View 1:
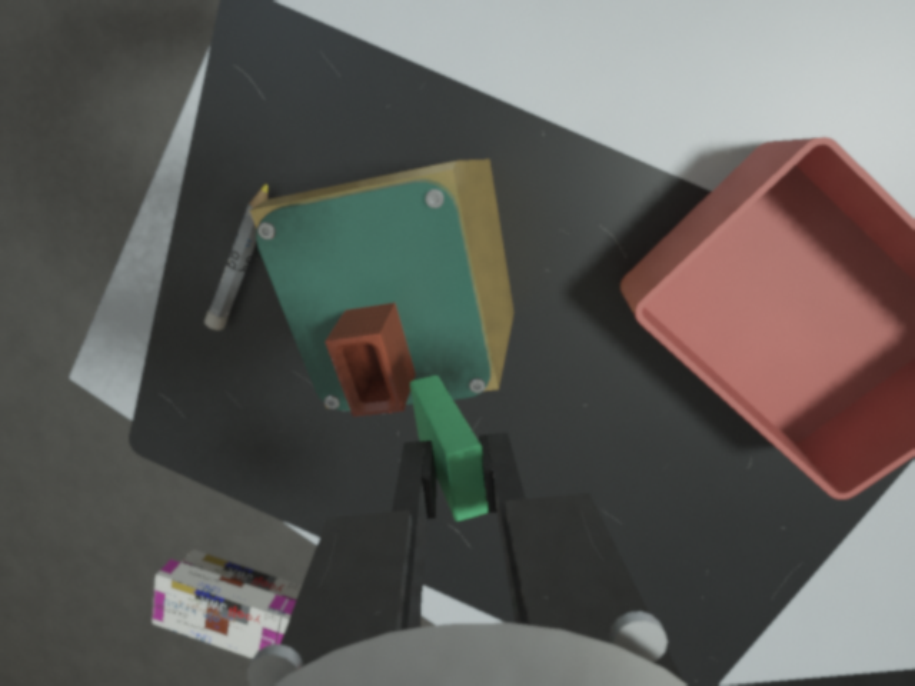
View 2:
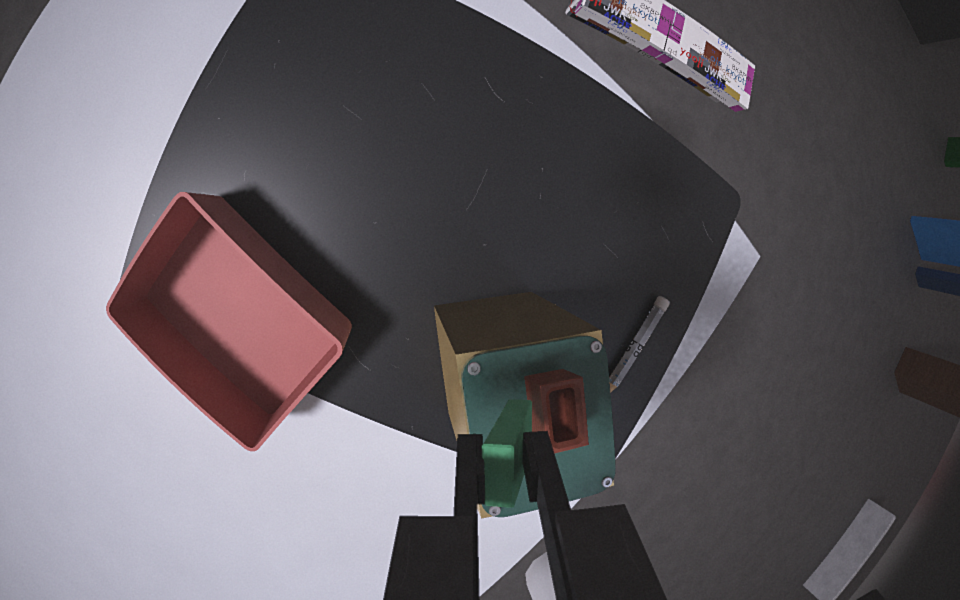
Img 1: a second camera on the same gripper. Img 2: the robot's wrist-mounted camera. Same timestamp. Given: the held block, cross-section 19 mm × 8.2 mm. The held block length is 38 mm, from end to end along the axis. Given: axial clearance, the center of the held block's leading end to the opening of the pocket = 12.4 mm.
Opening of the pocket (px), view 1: [365, 378]
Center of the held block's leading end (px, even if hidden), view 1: [428, 407]
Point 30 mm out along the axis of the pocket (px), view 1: [336, 440]
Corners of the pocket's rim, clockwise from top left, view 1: [339, 350], [371, 346], [390, 404], [359, 407]
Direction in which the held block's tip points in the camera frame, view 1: [-0.27, -0.37, 0.89]
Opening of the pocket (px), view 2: [565, 416]
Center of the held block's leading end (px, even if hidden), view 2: [520, 425]
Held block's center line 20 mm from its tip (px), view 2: [510, 449]
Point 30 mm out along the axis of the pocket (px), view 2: [599, 439]
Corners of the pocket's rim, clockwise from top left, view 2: [550, 392], [575, 387], [580, 439], [555, 445]
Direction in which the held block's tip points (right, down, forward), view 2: [0.24, -0.09, 0.97]
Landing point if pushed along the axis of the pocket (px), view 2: [511, 416]
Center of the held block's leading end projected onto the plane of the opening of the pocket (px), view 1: [434, 383]

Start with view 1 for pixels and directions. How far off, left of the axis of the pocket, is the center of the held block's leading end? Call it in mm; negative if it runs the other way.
-20

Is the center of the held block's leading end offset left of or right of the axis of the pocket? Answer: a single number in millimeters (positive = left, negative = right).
-20

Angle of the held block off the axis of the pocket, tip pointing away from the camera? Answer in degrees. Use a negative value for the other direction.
15.1

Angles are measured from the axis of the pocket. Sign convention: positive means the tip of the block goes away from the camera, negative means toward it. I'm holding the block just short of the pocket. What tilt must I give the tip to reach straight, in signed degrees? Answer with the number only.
-15.1

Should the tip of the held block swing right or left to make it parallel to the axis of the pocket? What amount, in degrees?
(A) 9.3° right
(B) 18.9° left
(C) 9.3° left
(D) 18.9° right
D

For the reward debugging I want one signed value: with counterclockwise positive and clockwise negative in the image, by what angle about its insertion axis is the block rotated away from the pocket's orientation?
-6.1°

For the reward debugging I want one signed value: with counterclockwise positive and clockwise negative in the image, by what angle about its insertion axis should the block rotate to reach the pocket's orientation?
6.1°
